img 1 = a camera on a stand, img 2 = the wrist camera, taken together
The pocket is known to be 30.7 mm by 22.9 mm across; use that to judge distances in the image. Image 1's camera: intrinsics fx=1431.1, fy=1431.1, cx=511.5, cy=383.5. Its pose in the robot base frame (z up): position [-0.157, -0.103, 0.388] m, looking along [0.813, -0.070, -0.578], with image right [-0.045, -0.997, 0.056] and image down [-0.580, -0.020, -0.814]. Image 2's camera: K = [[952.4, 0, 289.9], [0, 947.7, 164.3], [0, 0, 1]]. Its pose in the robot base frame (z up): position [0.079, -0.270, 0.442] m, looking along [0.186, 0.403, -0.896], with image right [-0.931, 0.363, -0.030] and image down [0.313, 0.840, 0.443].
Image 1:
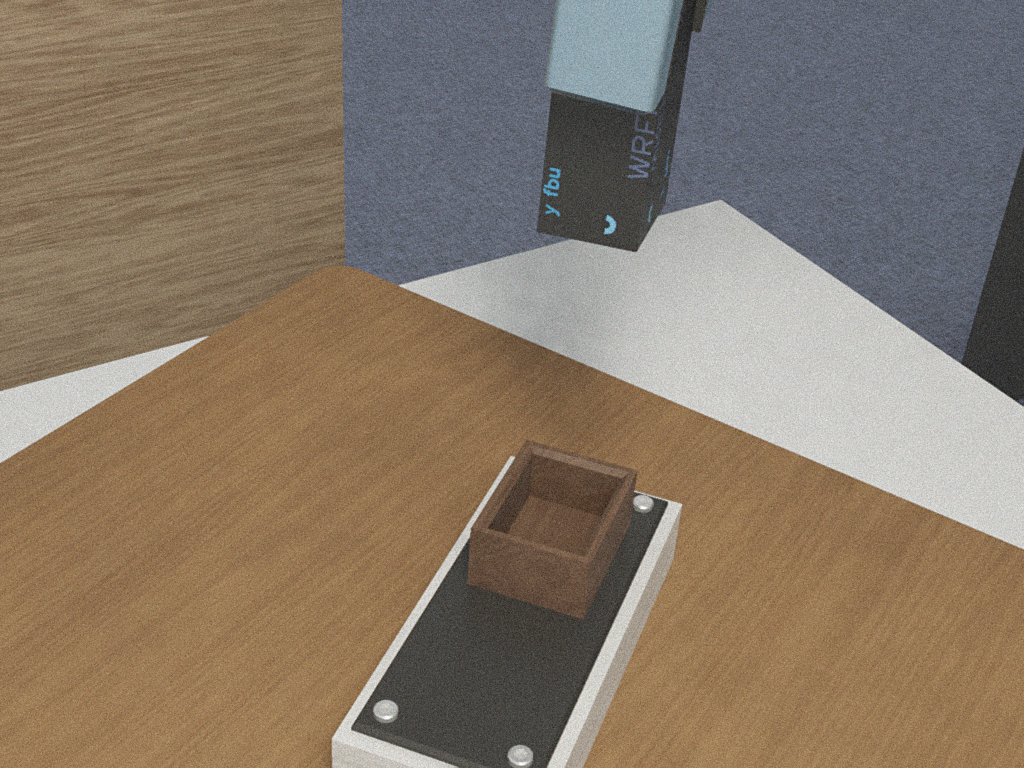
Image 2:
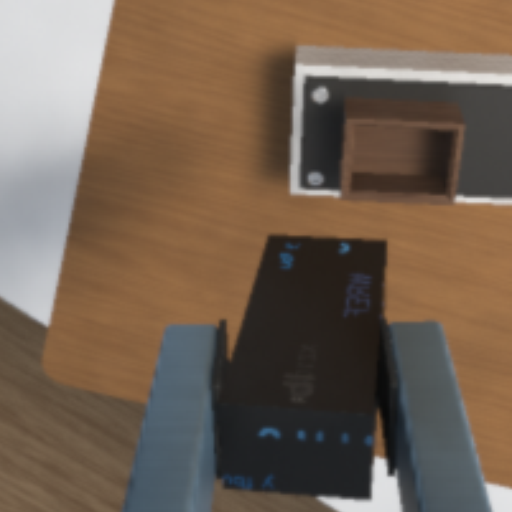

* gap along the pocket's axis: 63 mm
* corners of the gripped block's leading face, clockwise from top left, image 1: (572, 185), (665, 203), (636, 252), (536, 232)

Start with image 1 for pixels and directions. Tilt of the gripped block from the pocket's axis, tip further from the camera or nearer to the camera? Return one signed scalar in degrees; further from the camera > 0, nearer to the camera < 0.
-6

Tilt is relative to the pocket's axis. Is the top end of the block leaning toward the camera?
No
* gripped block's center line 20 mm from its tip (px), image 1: (614, 132)
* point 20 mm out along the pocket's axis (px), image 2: (406, 192)
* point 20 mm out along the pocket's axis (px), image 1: (563, 431)
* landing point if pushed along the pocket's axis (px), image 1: (579, 440)
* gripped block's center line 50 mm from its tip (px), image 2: (304, 402)

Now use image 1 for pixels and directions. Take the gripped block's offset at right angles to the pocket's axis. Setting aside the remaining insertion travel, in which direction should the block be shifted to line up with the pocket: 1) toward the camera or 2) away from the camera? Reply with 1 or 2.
1

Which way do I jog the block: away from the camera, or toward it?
toward
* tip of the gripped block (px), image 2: (327, 274)
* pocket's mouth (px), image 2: (401, 163)
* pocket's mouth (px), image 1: (556, 498)

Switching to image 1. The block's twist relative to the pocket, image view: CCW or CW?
CCW

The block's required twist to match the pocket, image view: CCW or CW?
CW
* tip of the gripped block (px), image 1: (603, 217)
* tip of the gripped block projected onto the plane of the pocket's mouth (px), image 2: (326, 165)
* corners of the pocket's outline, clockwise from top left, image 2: (355, 127), (454, 132), (446, 197), (350, 192)

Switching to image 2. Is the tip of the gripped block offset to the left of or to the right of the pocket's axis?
left

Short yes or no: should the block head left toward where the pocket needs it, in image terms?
No

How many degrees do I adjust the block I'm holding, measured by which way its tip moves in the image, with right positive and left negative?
-6°
